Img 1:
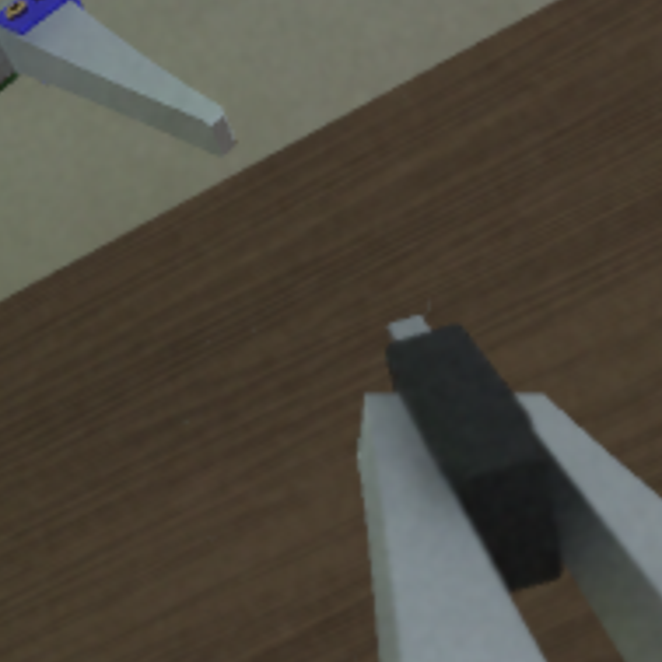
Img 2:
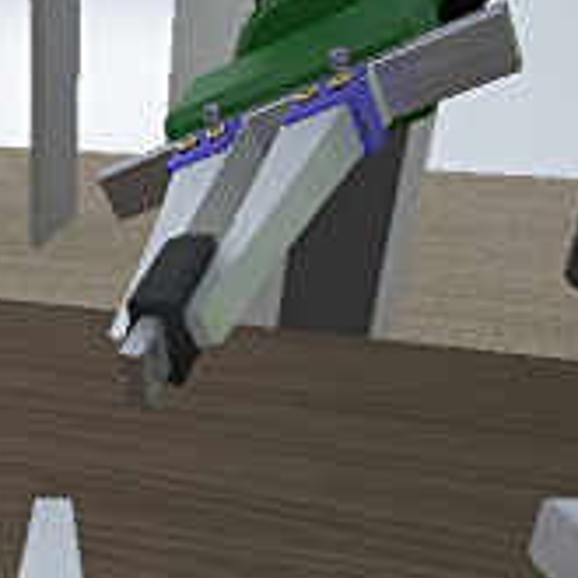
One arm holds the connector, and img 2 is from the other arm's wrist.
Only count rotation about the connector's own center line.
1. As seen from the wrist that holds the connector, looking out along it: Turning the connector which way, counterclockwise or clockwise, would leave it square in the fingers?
clockwise
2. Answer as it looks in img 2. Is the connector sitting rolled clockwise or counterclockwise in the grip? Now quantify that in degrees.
clockwise, 18.7°
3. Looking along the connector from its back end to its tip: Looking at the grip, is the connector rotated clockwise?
no
